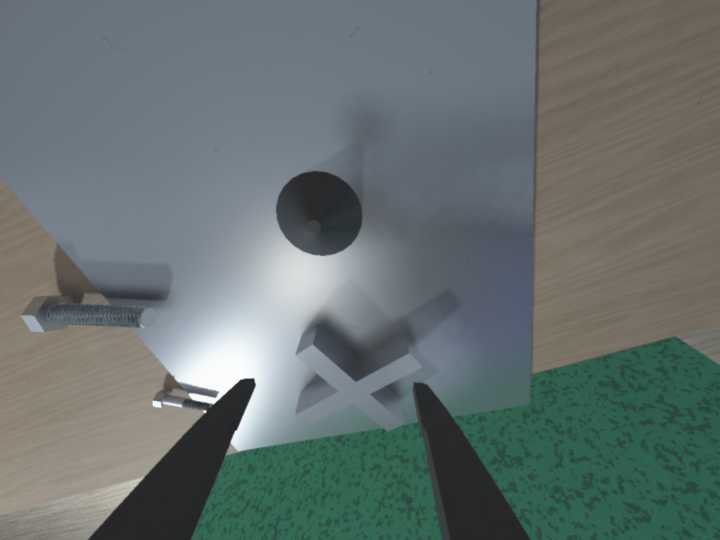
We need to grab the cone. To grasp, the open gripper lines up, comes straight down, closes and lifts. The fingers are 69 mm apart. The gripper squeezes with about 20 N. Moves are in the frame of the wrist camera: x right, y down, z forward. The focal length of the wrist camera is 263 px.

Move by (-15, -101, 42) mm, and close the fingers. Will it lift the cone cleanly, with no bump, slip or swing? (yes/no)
no
